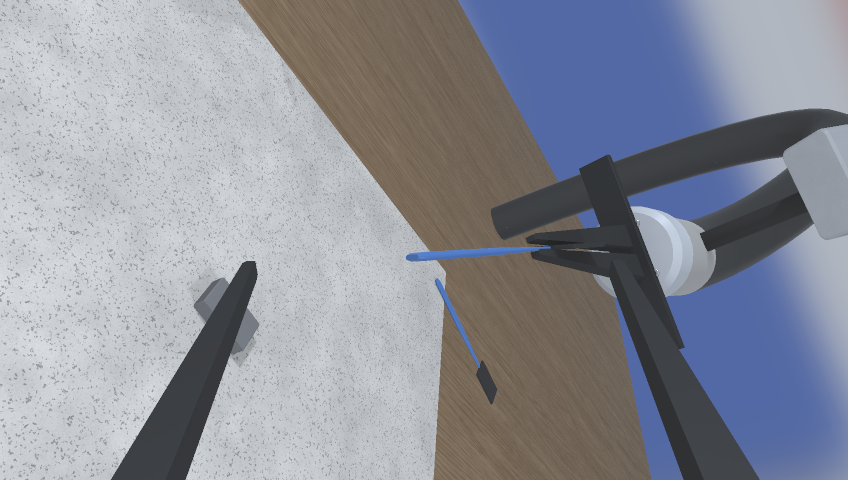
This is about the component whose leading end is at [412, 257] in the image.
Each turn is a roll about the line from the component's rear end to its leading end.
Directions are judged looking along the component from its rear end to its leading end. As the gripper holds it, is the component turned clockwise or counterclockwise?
Counterclockwise

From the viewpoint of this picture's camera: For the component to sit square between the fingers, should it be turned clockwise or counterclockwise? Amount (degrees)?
Counterclockwise, 18°
